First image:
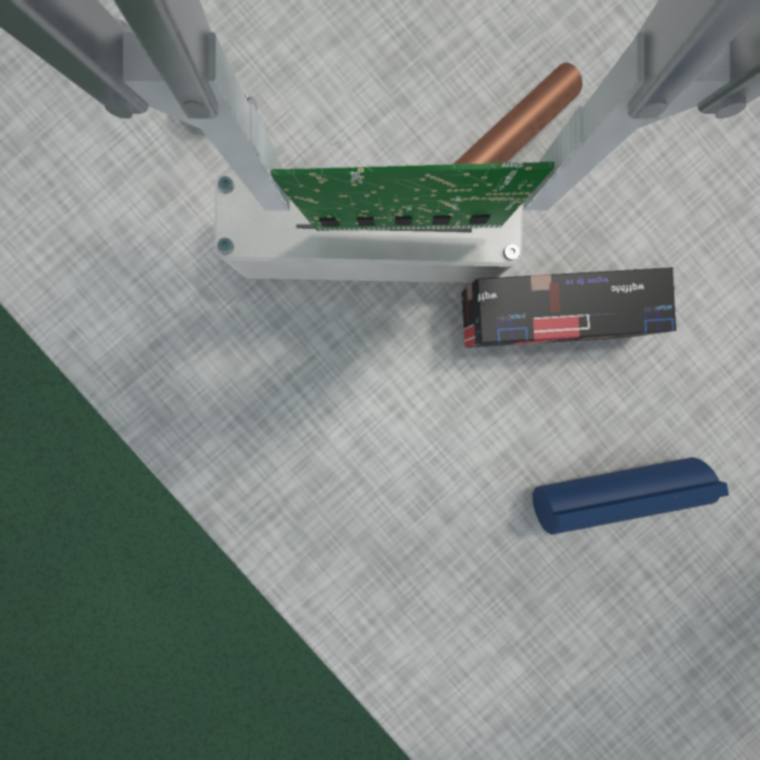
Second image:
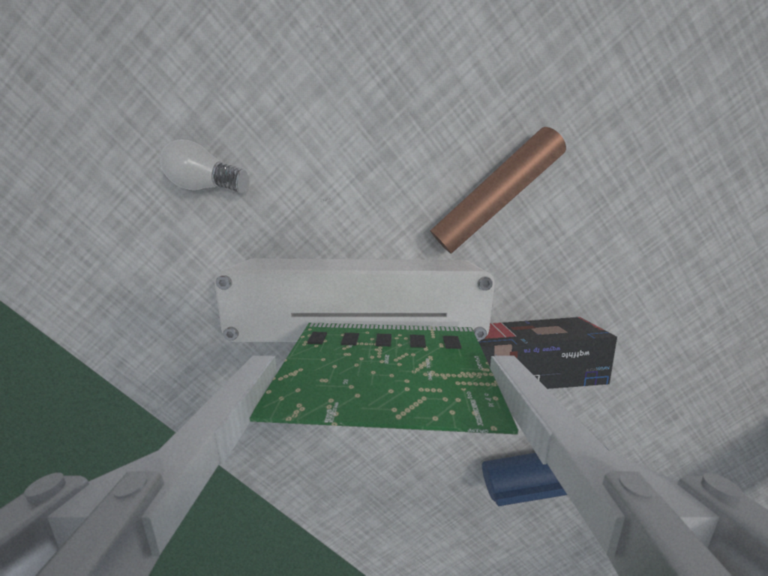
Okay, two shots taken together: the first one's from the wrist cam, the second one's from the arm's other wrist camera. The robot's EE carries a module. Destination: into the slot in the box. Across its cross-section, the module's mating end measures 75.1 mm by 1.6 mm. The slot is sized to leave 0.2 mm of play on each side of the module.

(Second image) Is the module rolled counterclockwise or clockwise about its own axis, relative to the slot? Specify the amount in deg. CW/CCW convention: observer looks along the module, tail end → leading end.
1° counterclockwise
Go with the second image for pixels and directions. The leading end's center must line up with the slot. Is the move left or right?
left
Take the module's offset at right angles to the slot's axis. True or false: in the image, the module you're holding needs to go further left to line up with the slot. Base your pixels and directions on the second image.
True
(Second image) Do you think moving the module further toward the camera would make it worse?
No
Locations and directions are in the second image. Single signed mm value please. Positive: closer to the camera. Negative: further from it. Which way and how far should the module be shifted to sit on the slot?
2.9
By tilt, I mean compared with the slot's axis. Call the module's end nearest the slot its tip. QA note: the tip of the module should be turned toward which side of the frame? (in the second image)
Left
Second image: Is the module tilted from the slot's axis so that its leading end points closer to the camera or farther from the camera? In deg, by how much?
6° closer
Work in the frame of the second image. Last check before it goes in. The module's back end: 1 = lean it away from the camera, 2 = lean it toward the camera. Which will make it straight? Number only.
2
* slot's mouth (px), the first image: (384, 228)
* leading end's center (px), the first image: (407, 227)
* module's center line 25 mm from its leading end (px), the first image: (408, 207)
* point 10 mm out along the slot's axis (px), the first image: (385, 218)
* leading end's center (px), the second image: (388, 326)
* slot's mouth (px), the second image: (369, 315)
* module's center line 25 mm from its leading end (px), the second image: (386, 357)
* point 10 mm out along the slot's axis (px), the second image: (369, 323)
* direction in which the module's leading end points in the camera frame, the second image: [0.06, -0.36, 0.93]
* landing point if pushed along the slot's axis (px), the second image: (388, 319)
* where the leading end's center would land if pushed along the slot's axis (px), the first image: (405, 234)
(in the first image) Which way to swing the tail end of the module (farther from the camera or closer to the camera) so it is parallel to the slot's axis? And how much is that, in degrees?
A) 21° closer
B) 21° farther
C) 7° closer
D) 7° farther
D
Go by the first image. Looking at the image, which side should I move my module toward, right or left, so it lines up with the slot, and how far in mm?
Left, 9.4 mm
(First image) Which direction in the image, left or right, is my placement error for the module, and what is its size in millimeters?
Right, 9.4 mm
